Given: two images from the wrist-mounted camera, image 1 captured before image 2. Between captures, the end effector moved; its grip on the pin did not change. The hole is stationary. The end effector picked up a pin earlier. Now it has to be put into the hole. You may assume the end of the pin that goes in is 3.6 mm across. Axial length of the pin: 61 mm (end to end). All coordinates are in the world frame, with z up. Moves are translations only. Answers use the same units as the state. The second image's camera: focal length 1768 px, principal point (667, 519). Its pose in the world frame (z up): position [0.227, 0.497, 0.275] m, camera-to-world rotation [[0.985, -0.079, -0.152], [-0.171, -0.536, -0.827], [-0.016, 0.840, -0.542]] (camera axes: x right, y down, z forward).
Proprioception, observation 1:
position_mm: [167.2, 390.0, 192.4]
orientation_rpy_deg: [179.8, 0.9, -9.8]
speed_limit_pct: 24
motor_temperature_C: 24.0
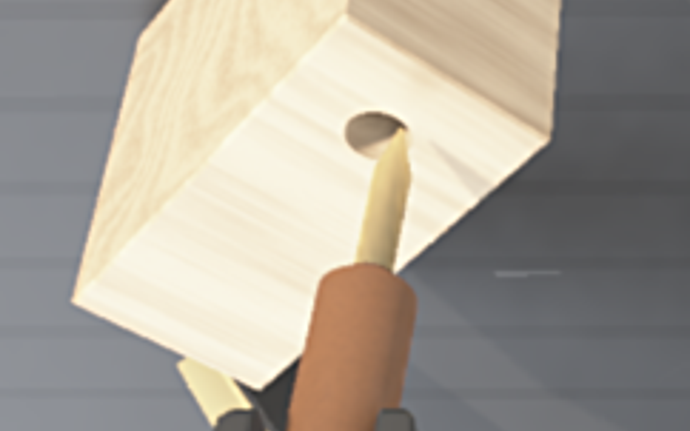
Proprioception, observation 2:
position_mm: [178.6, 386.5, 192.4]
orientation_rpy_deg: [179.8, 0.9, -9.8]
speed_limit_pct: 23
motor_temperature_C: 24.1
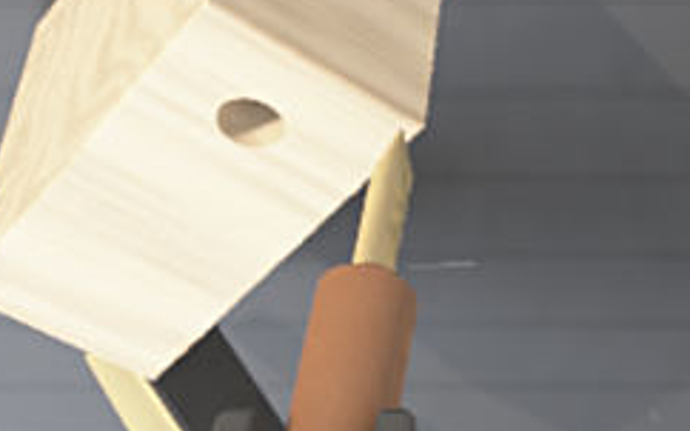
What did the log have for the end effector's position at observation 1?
[167.2, 390.0, 192.4]
